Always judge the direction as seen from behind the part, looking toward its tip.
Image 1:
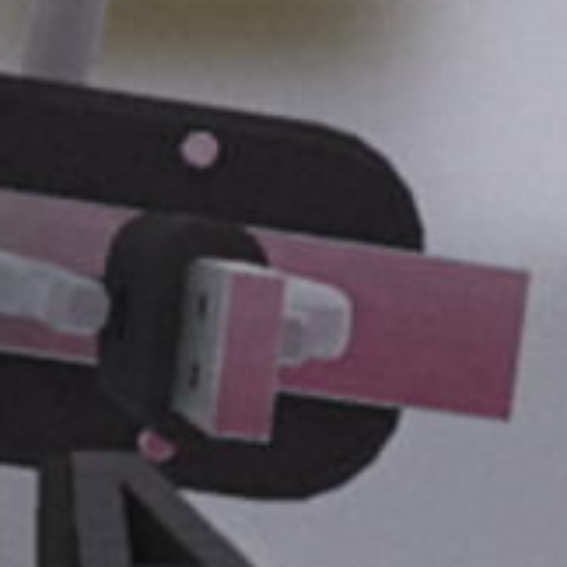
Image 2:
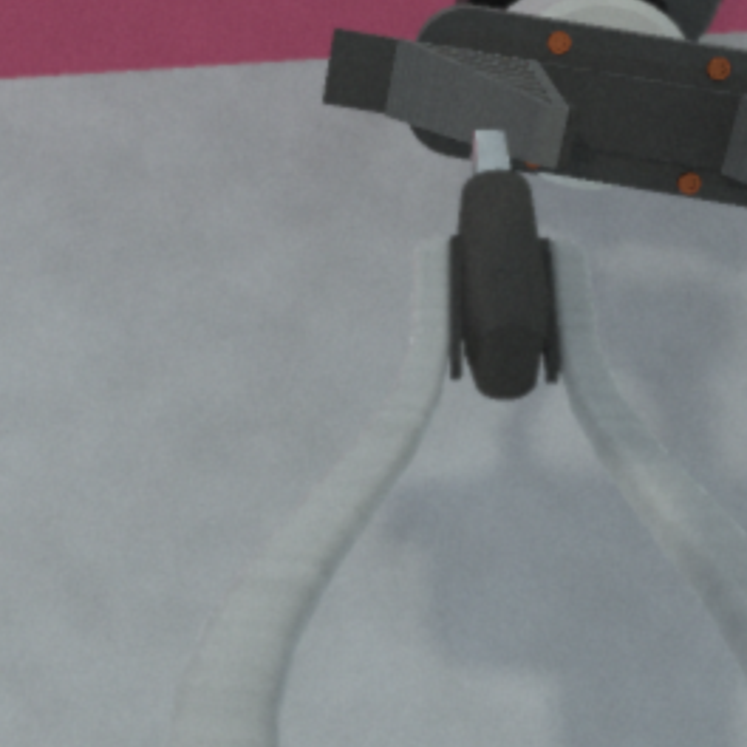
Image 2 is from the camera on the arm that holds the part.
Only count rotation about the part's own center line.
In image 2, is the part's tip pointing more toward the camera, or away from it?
Away
